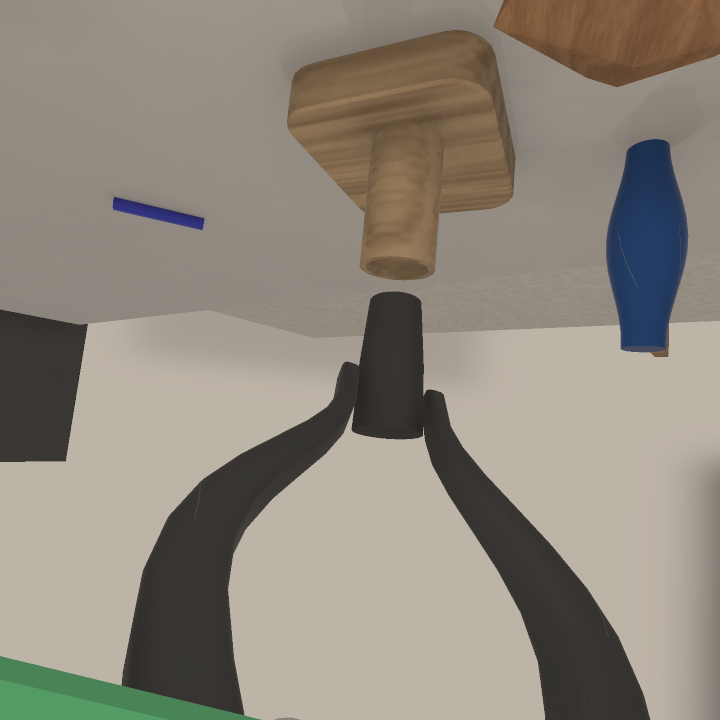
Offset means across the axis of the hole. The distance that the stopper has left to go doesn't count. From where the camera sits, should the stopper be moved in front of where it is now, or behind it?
behind
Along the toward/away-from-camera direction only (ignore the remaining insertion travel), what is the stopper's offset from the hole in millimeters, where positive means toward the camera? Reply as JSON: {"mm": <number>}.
{"mm": 3.5}
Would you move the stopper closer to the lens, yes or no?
No
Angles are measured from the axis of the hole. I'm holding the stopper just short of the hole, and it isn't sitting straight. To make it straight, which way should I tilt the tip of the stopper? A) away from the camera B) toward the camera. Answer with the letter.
B
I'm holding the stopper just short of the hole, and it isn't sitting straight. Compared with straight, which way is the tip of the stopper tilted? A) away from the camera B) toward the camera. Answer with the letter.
A
